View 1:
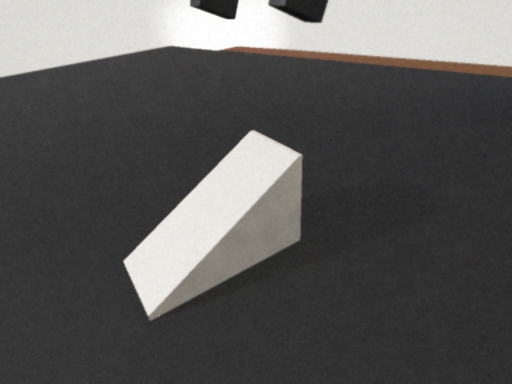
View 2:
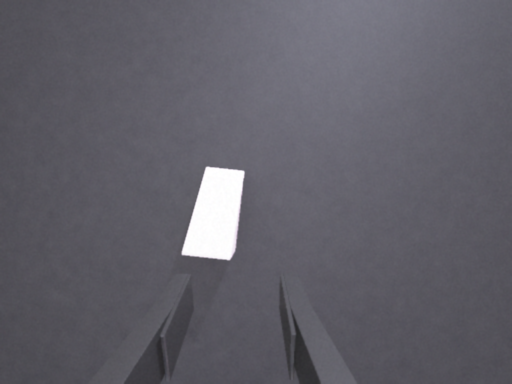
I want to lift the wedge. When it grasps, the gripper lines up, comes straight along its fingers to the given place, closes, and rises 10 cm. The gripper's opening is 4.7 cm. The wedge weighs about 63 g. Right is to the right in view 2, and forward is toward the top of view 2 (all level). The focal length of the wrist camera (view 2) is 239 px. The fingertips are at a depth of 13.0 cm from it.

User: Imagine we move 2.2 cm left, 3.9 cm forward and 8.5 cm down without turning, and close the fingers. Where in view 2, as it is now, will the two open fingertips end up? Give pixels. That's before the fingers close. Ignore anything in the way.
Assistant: (193, 218) and (244, 218)

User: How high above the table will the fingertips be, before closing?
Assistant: 1.1 cm

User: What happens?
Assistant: It's held firmly, and lifts cleanly.
